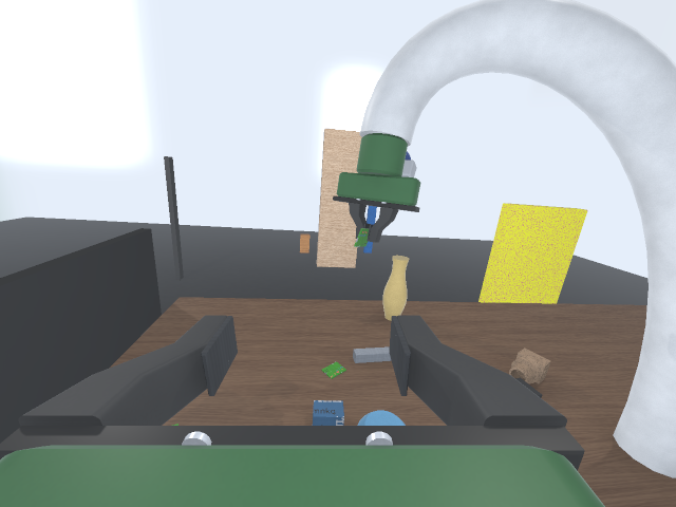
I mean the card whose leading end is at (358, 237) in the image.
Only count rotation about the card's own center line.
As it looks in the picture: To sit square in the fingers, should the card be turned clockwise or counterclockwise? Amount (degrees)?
Counterclockwise, 14°
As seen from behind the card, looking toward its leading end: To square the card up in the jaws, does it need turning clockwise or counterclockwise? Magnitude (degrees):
Clockwise, 14°
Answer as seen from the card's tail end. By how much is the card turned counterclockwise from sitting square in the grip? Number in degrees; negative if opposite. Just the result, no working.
14
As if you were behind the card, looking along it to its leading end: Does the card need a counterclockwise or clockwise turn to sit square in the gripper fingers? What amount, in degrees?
Clockwise, 14°
